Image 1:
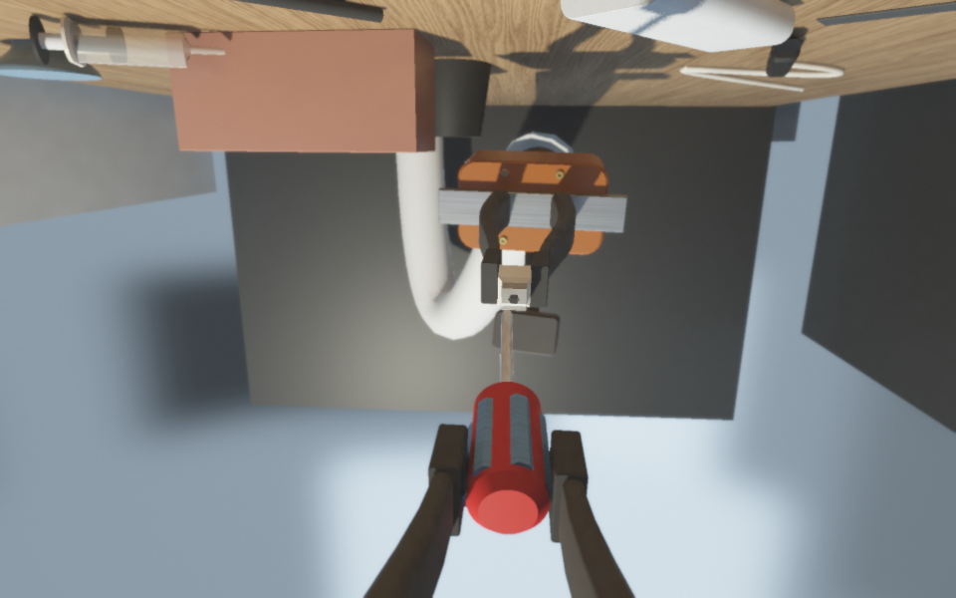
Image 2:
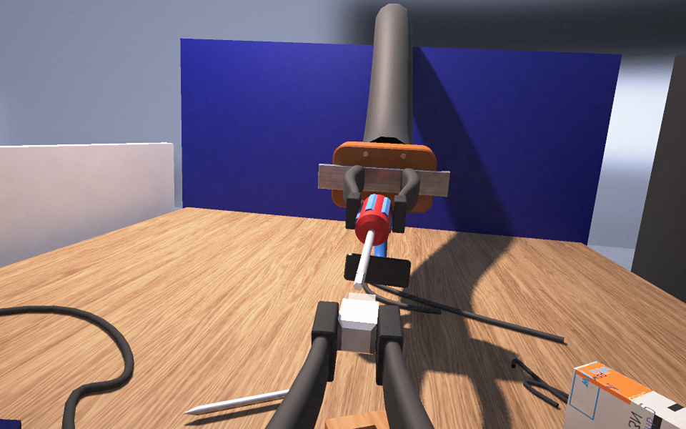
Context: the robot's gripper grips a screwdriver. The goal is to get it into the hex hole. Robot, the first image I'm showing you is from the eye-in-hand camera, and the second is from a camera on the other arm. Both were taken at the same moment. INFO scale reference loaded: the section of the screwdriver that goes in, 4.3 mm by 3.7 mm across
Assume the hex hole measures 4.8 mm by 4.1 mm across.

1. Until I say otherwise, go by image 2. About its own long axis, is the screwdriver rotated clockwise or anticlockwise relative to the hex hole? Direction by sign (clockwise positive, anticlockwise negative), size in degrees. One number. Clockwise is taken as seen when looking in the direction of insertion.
-4
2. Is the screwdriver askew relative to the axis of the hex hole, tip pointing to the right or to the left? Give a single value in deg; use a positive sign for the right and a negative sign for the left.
-2
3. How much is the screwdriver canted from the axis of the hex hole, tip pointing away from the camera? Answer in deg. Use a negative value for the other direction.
2
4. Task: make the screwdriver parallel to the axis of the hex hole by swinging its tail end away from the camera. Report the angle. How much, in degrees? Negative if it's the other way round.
2
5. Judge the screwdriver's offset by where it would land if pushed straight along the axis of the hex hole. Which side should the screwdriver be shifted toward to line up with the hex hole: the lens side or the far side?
the far side
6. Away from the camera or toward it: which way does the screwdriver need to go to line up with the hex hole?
away
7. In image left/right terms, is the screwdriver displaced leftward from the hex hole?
Yes
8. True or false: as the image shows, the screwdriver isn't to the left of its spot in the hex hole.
False
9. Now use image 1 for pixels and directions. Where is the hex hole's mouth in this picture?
[513, 299]
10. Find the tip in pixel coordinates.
[506, 313]
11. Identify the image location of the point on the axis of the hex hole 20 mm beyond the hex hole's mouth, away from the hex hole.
[513, 320]
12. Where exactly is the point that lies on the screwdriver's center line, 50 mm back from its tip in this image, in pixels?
[507, 385]
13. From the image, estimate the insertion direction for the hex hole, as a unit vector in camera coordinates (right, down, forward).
[0.07, -0.40, 0.91]
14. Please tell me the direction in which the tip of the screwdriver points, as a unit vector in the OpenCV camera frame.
[0.04, -0.43, 0.90]
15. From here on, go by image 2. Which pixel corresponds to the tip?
[358, 286]
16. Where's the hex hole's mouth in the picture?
[361, 303]
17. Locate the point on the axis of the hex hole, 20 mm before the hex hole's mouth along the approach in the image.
[365, 280]
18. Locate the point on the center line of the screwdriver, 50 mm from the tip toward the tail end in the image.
[369, 239]
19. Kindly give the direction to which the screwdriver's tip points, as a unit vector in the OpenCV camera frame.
[-0.16, 0.35, -0.92]
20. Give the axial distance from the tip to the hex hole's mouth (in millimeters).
10.9 mm
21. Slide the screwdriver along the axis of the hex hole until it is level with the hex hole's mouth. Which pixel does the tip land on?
[355, 300]
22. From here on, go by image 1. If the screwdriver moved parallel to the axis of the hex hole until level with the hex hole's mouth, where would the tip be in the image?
[507, 302]
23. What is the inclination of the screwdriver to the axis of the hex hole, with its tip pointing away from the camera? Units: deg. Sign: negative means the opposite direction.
-1
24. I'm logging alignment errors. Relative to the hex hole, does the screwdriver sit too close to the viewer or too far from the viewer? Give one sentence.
It sits too far from the viewer.
